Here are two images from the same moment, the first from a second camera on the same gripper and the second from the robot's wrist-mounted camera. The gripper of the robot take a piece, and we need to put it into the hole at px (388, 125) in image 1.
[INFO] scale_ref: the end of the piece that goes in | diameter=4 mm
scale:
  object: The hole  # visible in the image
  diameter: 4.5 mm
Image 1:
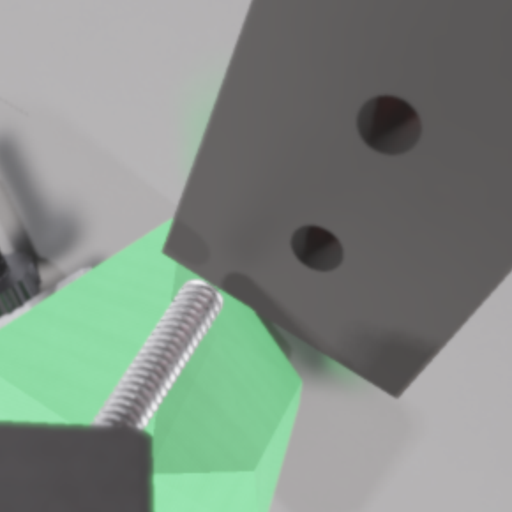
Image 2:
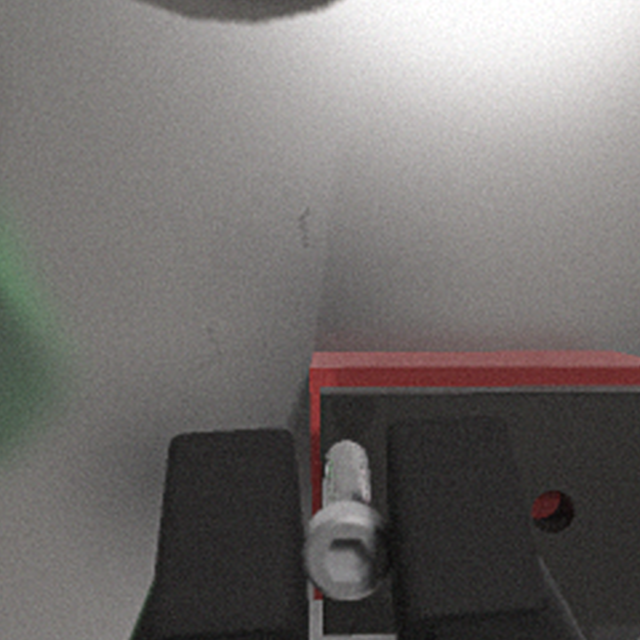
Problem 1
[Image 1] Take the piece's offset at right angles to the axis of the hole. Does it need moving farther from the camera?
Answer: No.
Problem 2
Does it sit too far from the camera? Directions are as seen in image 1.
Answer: Yes.
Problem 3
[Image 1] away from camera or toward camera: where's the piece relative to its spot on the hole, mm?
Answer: away from camera, 21.4 mm
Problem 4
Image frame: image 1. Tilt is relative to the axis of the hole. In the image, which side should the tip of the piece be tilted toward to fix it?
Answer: Right
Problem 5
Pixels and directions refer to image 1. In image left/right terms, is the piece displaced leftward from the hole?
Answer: Yes
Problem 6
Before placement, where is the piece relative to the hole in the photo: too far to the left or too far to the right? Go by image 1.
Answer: It's too far to the left.
